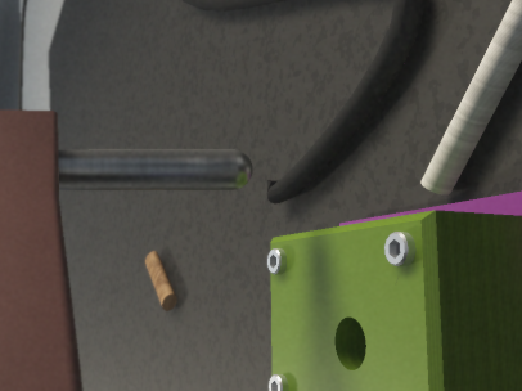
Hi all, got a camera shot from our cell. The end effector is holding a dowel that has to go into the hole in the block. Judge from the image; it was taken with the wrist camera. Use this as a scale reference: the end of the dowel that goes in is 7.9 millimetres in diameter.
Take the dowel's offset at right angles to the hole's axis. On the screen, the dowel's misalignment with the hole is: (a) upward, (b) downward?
(a) upward
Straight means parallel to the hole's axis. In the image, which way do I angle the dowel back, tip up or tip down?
Tip down
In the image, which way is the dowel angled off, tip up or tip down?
Tip up
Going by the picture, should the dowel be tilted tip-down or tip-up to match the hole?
tip-down
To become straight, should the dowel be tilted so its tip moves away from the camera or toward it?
It should be tilted so its tip moves away from the camera.
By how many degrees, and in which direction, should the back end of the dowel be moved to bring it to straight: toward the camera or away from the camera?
14.9°, toward the camera
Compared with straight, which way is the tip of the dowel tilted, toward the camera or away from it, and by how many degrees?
Toward the camera, 14.9°
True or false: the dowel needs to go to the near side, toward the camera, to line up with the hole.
True
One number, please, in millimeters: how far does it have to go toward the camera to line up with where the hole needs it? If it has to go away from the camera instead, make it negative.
+16 mm
